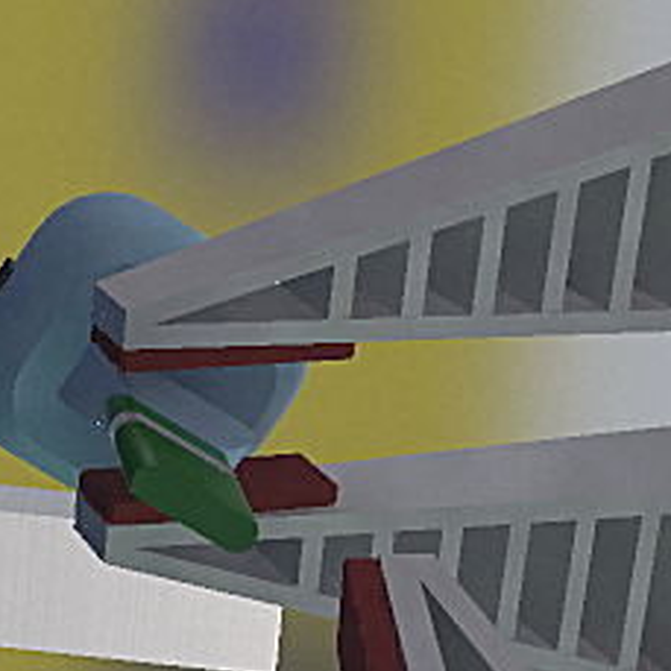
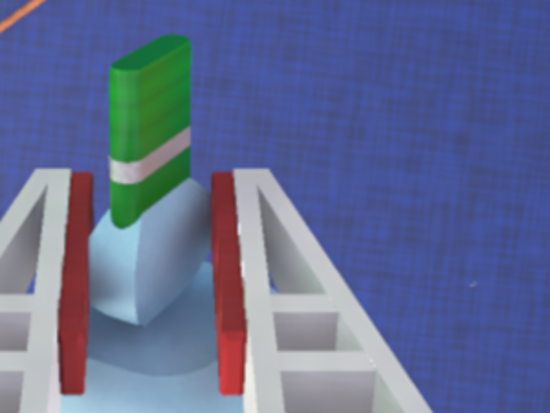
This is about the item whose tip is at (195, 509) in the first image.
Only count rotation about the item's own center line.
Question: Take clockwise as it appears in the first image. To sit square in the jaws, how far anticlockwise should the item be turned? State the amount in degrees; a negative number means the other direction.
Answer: +30
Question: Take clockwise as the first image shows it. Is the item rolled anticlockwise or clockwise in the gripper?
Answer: Clockwise
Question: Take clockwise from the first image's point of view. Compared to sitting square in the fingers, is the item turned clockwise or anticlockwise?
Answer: Clockwise
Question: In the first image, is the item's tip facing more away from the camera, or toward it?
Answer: Toward
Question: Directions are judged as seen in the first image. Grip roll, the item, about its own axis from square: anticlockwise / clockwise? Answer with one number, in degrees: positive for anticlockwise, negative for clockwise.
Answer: -30
